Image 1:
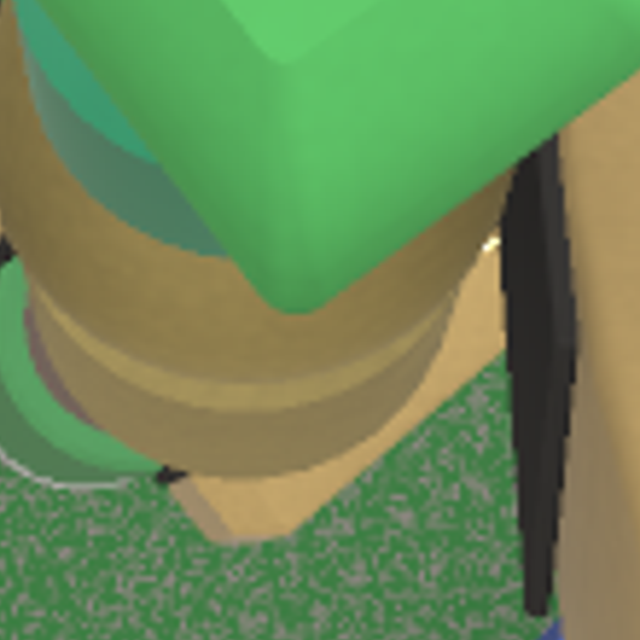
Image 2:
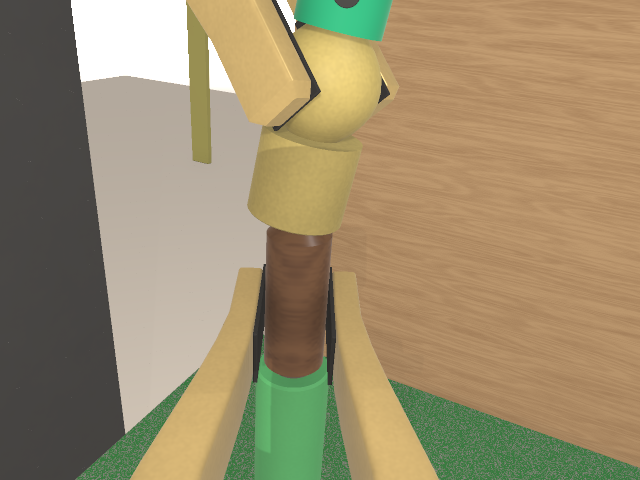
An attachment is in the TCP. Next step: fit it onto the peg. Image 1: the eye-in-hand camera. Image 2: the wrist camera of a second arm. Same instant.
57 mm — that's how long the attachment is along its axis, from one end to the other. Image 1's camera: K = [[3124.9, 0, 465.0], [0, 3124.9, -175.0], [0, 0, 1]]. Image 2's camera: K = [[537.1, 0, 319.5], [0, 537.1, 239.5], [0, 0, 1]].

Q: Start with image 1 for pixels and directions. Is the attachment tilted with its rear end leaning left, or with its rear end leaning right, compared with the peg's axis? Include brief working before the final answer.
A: Leading end at (244, 267)
30 mm back along its center line: (251, 88)
If it were straight, that would be at (328, 201)
The difference has a component of 76.9 px left
At about 26.41 px/mm, that's 76.9 / 26.41 = 2.9 mm
Its rear end leans asin(2.9 / 30) = 6° that way, so its leading end points right
So: left

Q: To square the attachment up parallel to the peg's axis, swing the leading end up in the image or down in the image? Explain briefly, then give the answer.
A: Leading end at (244, 267)
30 mm back along its center line: (251, 88)
If it were straight, that would be at (328, 201)
The difference has a component of 113.4 px up in the image
At about 26.5 px/mm, that's 113.4 / 26.5 = 4.3 mm
Its rear end leans asin(4.3 / 30) = 8° that way, so its leading end points down in the image
So: up
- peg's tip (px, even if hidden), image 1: (201, 268)
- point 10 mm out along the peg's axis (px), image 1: (221, 249)
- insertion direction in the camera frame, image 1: [-0.17, 0.22, 0.96]
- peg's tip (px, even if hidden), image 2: (300, 224)
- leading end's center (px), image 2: (294, 214)
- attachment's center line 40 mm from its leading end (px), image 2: (342, 9)
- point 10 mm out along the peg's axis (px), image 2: (302, 178)
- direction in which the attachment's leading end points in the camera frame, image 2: [-0.23, 0.88, 0.41]
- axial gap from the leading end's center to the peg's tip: 2.7 mm
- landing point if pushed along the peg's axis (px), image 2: (293, 226)
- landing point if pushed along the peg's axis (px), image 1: (238, 272)

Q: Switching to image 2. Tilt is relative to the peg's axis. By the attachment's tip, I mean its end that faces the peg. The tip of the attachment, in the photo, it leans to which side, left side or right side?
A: left

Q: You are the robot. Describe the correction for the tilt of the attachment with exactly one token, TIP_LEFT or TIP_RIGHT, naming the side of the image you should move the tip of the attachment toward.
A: TIP_RIGHT
